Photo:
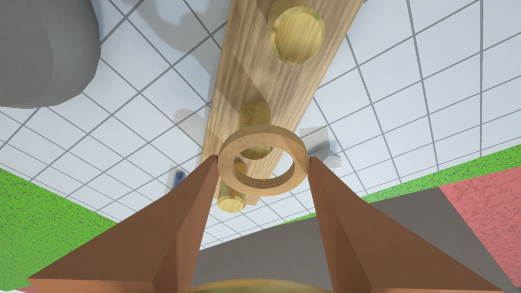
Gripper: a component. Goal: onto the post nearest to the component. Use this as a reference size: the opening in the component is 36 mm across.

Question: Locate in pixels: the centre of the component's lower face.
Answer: (263, 159)
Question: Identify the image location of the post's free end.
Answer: (254, 148)
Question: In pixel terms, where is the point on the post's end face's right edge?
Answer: (270, 148)
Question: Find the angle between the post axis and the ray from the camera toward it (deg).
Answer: 42.0 degrees
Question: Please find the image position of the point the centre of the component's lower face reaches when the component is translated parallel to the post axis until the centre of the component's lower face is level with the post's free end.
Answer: (263, 148)
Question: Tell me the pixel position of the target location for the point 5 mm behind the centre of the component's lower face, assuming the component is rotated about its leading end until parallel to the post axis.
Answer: (263, 165)
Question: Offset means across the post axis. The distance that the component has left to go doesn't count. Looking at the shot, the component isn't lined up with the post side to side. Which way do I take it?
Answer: Left
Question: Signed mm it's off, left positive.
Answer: -5.6 mm
